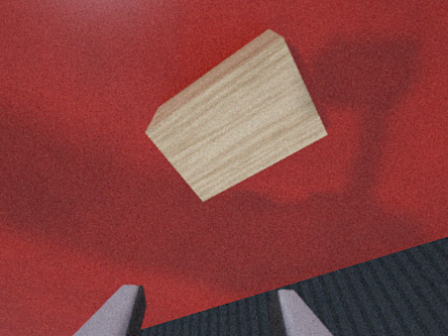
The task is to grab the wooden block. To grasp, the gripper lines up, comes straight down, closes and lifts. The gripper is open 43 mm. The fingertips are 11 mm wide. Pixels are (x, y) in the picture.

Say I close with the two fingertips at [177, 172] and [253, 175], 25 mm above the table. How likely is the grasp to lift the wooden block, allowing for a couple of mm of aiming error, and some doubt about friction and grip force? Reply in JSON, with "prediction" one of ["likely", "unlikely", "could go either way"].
{"prediction": "unlikely"}
